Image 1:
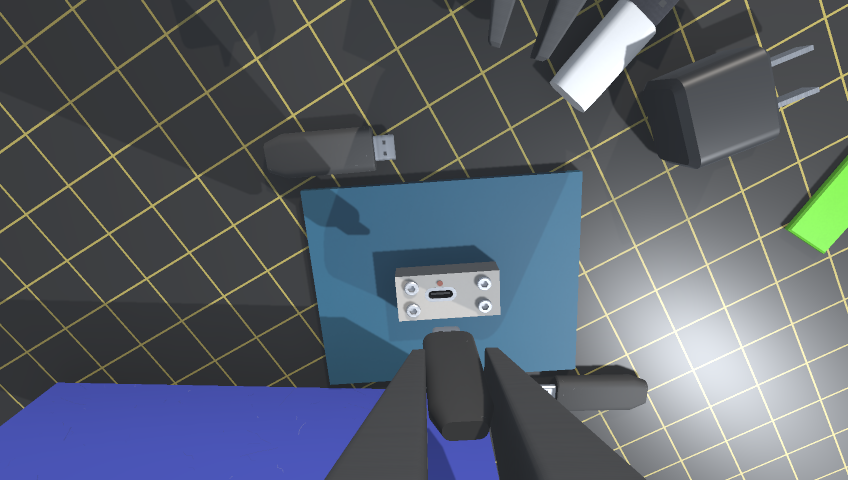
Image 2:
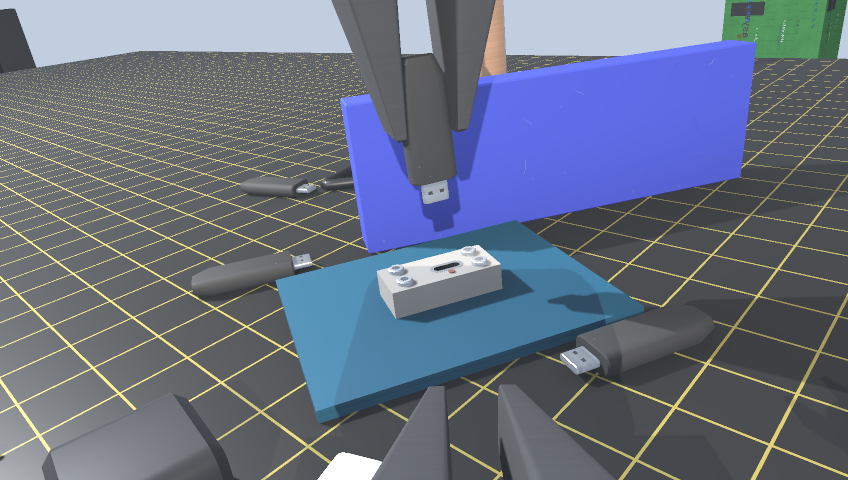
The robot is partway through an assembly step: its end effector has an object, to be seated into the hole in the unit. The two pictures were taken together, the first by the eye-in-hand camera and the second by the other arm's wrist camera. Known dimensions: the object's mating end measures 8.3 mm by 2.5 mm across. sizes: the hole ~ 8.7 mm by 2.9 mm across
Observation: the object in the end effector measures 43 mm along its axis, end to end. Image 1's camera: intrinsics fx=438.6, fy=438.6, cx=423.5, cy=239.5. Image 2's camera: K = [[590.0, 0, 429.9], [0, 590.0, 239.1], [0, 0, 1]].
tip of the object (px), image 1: (446, 329)
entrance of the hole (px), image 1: (440, 294)
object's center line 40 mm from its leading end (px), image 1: (463, 420)
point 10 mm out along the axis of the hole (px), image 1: (442, 306)
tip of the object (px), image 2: (436, 200)
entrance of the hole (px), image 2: (446, 266)
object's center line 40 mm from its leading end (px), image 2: (417, 67)
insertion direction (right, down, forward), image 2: [0.10, 0.91, 0.41]
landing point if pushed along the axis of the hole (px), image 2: (443, 264)
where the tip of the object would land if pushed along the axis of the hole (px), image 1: (442, 299)
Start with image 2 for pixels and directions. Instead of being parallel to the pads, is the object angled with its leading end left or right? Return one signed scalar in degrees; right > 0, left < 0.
2
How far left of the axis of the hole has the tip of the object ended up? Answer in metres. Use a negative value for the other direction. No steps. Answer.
0.0011
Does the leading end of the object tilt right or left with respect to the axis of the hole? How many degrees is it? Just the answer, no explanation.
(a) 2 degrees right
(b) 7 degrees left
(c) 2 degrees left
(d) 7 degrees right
a
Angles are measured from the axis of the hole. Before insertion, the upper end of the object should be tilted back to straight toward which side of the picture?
Right
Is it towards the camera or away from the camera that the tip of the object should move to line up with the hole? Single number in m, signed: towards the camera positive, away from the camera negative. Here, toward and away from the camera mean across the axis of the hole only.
0.0015
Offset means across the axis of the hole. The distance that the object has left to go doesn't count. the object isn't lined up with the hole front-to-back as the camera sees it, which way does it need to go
forward, toward the camera
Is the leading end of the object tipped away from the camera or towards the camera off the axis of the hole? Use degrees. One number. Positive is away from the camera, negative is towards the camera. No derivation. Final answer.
1
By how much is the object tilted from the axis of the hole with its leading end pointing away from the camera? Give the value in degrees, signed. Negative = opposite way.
1
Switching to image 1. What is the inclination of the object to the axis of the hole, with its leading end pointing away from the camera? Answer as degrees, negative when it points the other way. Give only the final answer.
0
